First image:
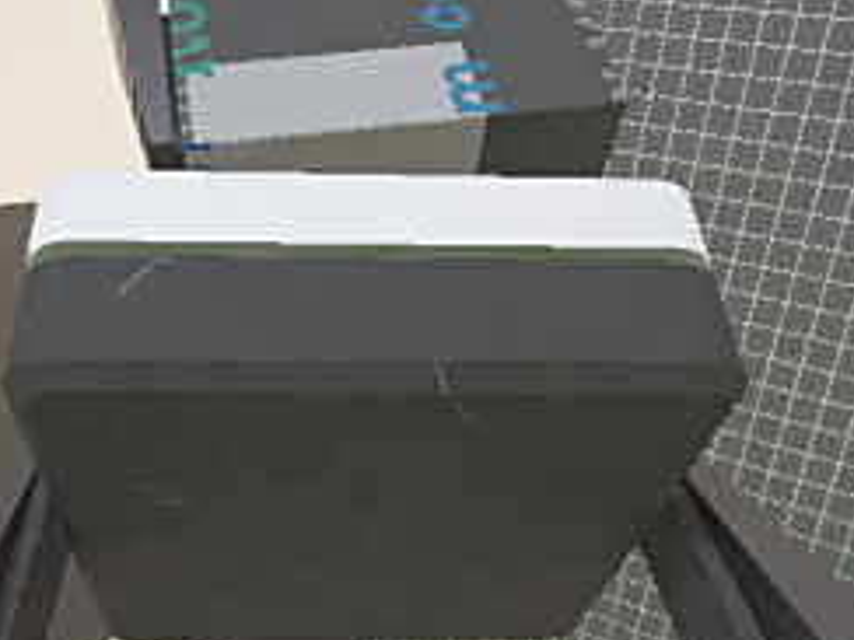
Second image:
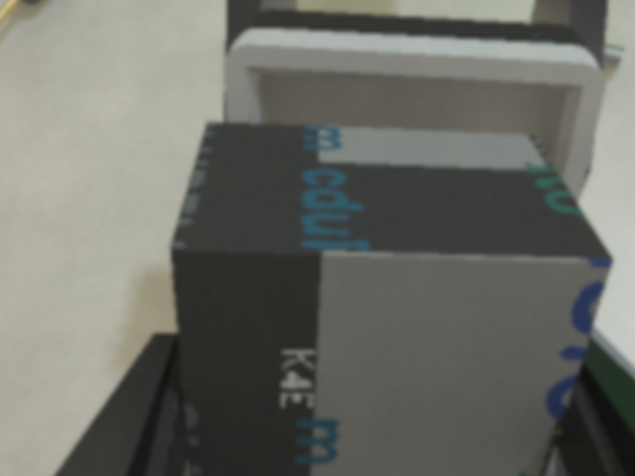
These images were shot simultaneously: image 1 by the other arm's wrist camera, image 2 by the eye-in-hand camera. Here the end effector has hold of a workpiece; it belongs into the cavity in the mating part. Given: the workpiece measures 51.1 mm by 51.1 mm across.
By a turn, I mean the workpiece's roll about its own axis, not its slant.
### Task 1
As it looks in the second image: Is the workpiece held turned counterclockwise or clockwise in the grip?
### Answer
Clockwise
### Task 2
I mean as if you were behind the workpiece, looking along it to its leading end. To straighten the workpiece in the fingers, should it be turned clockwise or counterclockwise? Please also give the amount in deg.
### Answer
Counterclockwise, 2°
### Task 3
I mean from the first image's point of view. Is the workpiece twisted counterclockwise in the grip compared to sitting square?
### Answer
Yes
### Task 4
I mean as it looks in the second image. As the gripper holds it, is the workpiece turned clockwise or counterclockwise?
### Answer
Clockwise
